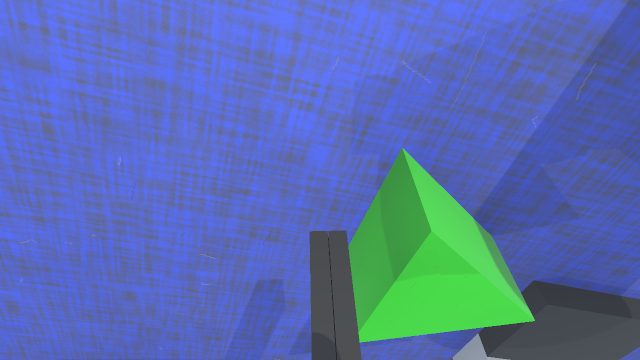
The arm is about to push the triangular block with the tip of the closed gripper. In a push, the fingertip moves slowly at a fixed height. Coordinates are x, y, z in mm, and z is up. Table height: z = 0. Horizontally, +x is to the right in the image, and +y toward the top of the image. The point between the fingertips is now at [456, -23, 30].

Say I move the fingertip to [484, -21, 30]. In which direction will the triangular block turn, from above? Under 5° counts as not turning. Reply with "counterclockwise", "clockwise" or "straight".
clockwise

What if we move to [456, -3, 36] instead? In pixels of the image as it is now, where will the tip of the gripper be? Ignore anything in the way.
[329, 218]
